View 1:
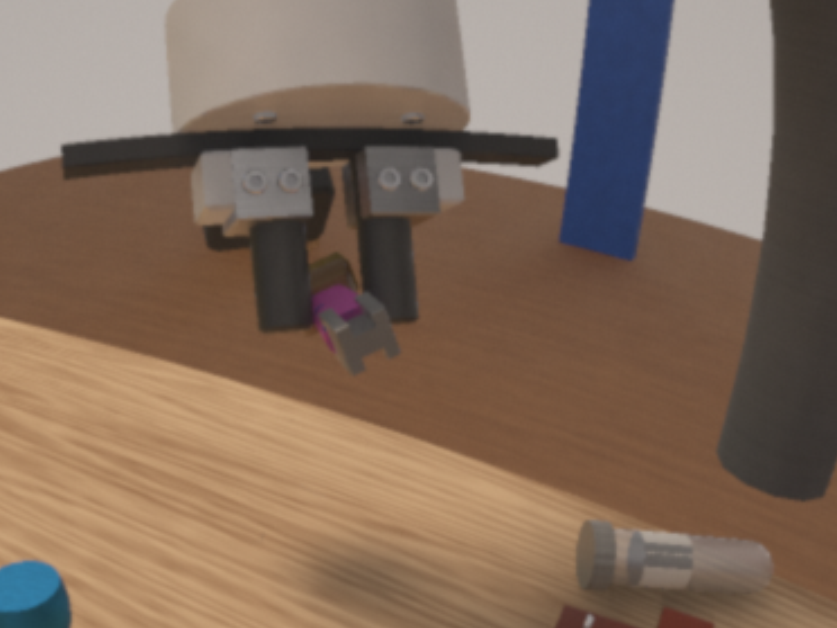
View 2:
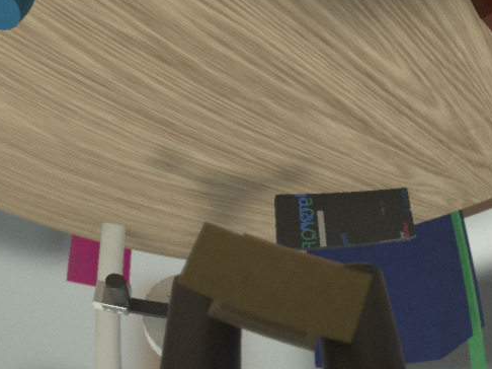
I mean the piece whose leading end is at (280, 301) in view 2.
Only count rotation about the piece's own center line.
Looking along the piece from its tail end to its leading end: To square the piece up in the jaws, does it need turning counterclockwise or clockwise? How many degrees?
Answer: 23° counterclockwise

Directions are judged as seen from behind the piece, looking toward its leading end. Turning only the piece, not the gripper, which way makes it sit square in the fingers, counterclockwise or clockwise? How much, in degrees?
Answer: 23° counterclockwise

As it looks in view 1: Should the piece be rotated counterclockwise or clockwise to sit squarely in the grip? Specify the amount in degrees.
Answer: 23° clockwise

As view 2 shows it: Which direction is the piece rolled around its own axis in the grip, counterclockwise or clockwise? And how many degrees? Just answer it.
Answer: 23° clockwise
